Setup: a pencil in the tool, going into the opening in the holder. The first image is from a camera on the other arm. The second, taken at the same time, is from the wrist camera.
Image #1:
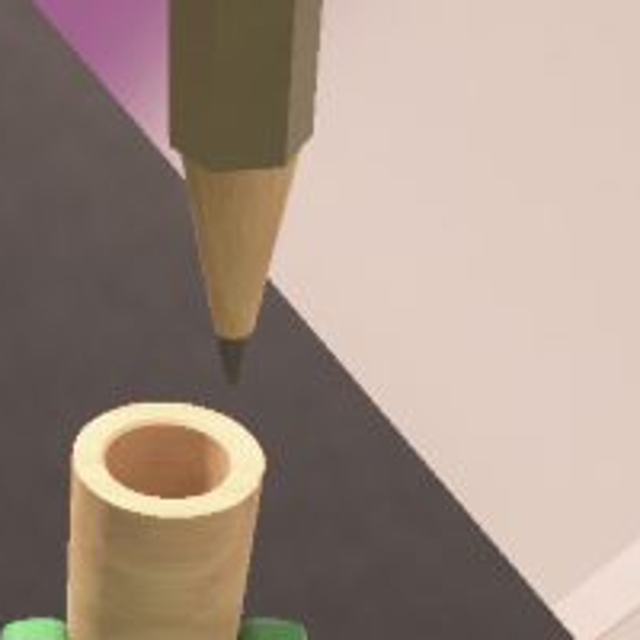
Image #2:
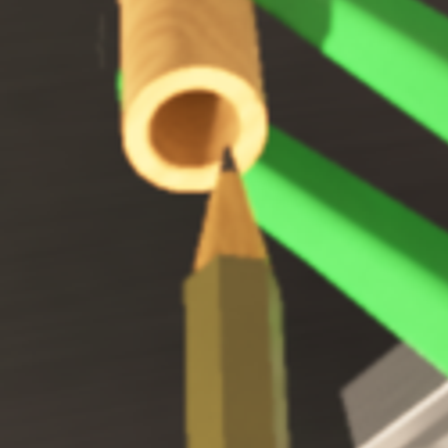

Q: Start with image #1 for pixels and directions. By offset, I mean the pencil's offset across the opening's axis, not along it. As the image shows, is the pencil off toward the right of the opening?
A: Yes

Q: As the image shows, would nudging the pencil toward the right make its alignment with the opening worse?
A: Yes

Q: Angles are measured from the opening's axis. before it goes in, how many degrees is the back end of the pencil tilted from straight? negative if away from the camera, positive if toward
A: +3°

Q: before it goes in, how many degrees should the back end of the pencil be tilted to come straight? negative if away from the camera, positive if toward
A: -3°

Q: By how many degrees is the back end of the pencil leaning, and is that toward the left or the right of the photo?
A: 4°, toward the left.

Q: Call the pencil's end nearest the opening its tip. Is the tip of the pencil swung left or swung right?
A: It's swung right.

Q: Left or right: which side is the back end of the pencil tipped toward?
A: Left
